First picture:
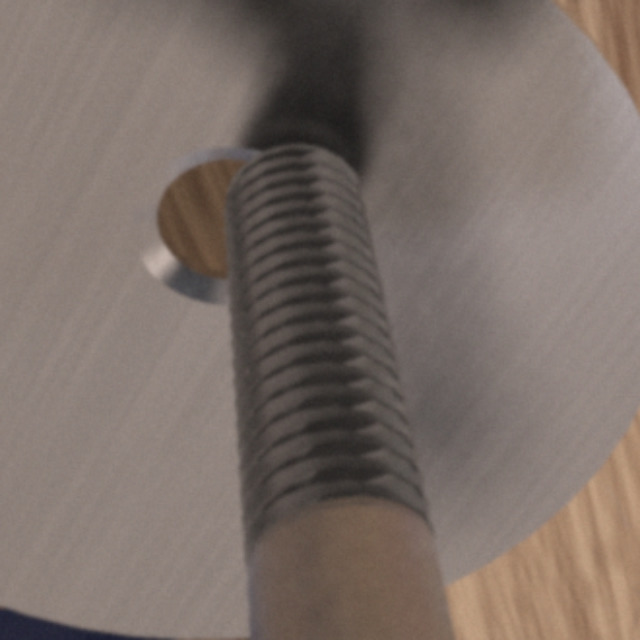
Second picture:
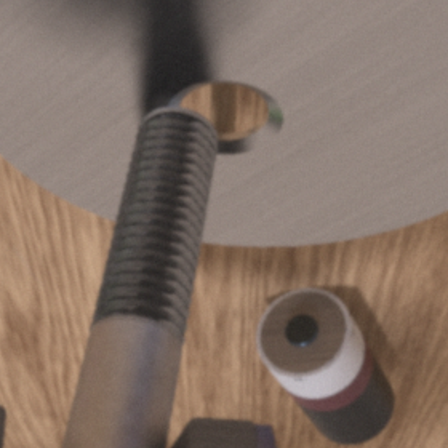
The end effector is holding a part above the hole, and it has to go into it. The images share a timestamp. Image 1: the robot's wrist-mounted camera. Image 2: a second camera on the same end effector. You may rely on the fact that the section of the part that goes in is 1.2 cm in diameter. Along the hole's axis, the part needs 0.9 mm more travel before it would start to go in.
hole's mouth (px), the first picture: (229, 229)
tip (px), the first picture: (293, 196)
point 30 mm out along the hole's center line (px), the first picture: (193, 499)
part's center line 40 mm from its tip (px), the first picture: (350, 627)
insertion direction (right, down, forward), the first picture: [-0.07, -0.44, 0.90]
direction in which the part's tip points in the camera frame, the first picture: [-0.18, -0.50, 0.85]
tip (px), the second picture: (178, 133)
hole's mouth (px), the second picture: (223, 119)
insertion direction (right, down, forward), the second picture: [0.06, -0.83, 0.56]
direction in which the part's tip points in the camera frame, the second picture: [0.15, -0.75, 0.64]
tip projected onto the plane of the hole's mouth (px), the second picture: (179, 128)
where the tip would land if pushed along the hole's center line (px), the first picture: (293, 190)

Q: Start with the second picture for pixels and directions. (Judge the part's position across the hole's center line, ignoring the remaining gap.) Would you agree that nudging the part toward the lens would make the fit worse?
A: No

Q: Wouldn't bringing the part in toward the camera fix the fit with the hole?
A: Yes

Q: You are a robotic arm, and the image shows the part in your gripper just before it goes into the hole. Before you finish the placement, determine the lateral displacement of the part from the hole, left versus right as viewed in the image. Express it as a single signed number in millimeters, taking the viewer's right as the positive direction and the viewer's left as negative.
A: -6 mm

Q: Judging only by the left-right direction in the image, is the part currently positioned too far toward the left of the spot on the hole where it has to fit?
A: Yes

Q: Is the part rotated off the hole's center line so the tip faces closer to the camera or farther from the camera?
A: farther
